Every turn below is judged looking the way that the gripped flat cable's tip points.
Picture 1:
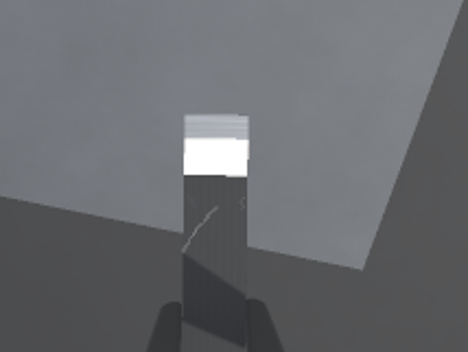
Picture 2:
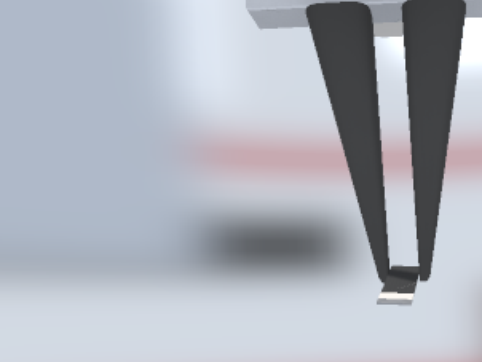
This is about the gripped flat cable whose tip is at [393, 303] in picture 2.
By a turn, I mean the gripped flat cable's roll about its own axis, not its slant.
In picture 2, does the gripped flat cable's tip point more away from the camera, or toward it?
toward
